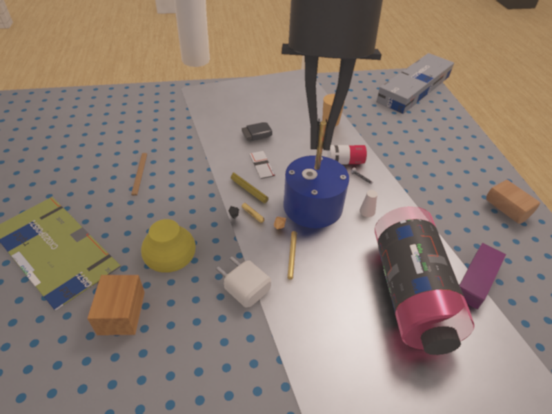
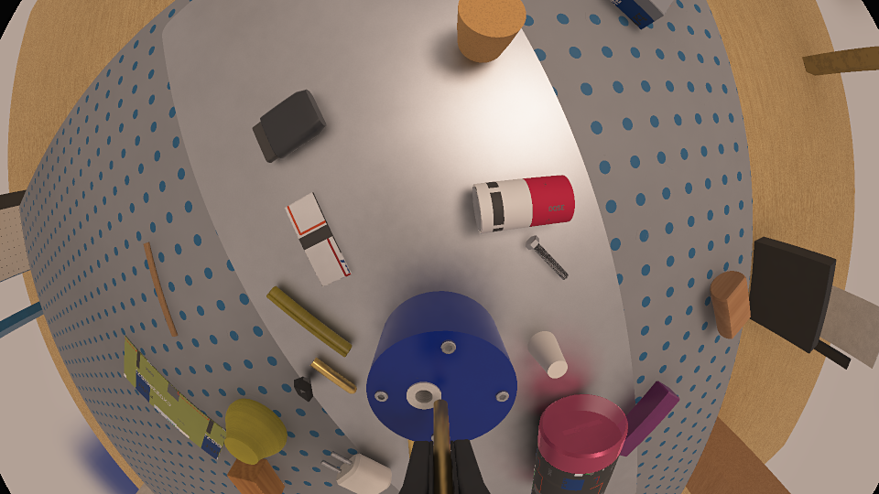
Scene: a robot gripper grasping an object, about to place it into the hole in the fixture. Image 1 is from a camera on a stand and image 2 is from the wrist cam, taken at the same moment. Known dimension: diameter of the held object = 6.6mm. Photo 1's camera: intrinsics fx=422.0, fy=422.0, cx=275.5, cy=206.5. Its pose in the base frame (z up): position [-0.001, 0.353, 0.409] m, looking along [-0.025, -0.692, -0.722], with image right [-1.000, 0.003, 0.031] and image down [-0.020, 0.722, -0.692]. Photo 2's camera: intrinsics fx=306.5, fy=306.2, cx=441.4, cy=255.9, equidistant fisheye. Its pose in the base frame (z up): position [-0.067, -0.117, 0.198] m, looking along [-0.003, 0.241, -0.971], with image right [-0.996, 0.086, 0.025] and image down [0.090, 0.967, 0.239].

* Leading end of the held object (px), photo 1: x=317, y=168
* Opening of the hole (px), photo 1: x=309, y=173
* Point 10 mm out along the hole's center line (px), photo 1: x=310, y=167
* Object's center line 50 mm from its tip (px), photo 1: x=321, y=133
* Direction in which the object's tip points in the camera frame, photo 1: [-0.03, 0.69, 0.72]
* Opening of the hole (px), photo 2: x=423, y=396
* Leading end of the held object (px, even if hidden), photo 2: x=440, y=403
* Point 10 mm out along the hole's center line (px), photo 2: x=423, y=410
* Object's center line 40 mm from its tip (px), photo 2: x=442, y=470
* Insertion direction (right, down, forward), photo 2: [-0.02, -0.24, 0.97]
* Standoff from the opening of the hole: 7.5 mm
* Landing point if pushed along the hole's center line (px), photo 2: x=440, y=393
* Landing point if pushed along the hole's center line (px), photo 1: x=316, y=173

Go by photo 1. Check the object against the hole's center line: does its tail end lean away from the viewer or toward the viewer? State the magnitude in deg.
0°

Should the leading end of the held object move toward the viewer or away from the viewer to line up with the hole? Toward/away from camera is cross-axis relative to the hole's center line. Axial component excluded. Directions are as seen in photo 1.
Toward

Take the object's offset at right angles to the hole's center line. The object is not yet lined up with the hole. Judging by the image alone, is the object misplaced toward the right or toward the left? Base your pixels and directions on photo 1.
Toward the right

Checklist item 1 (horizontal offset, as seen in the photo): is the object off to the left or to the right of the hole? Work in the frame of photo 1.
Right

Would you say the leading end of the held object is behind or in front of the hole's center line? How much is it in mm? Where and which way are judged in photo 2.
In front, 1.9 mm
